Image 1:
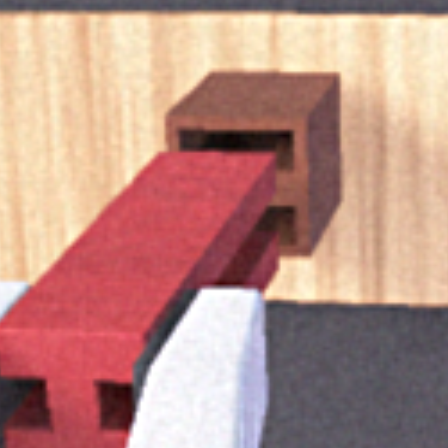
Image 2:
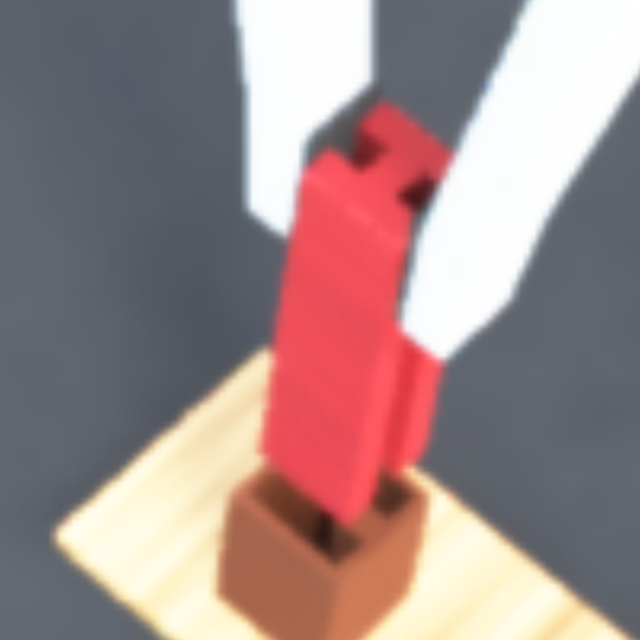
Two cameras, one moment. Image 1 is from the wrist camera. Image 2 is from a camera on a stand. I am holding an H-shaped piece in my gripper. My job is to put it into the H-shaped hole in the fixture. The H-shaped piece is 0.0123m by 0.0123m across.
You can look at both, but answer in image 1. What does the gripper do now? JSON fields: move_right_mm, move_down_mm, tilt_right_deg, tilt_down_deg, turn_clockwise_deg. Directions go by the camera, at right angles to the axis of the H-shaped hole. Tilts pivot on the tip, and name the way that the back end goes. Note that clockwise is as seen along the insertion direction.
{"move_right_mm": 0.1, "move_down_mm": 0.0, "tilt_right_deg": 0, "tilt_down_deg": 0, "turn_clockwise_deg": 0}
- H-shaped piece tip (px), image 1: (219, 209)
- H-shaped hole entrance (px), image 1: (237, 187)
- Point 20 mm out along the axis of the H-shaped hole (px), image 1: (193, 246)
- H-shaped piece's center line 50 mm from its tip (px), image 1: (78, 399)
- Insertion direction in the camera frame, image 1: [0.05, -0.31, 0.95]
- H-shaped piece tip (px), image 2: (339, 454)
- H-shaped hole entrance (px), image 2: (331, 494)
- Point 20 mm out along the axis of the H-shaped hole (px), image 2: (350, 392)
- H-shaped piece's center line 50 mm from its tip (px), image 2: (390, 180)
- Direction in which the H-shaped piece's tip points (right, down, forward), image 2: [-0.01, 0.64, 0.77]
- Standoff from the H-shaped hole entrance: 8.1 mm
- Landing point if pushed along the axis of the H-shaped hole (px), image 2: (331, 494)
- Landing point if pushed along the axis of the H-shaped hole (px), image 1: (236, 187)
